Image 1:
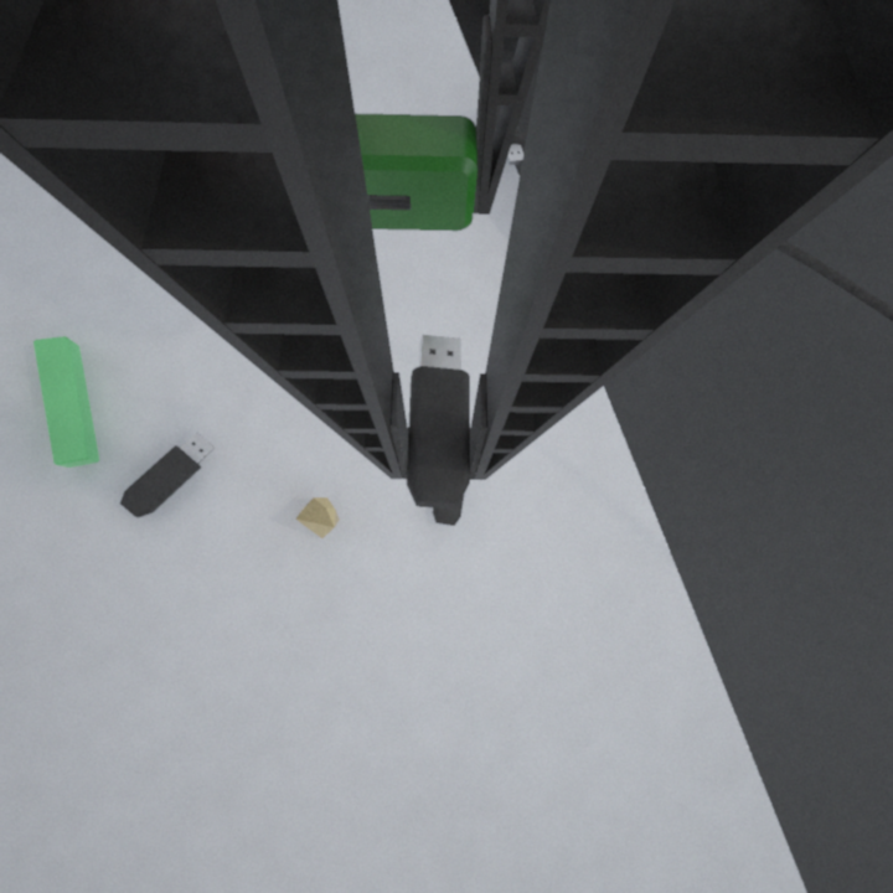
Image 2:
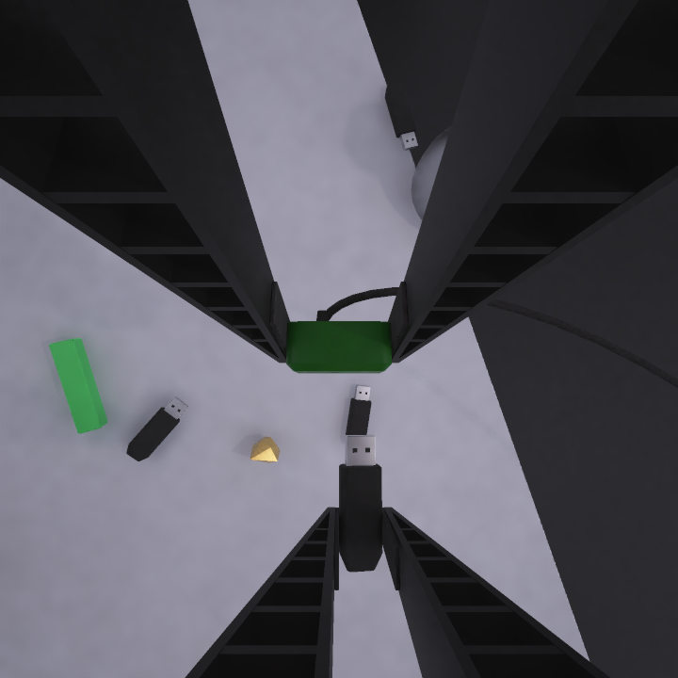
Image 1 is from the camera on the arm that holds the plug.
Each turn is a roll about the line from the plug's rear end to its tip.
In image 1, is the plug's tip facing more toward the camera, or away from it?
Away

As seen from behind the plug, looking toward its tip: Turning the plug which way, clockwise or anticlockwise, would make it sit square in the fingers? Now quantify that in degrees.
9.0 degrees anticlockwise

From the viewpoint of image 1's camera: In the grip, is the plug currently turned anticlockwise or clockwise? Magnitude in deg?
9.0 degrees clockwise
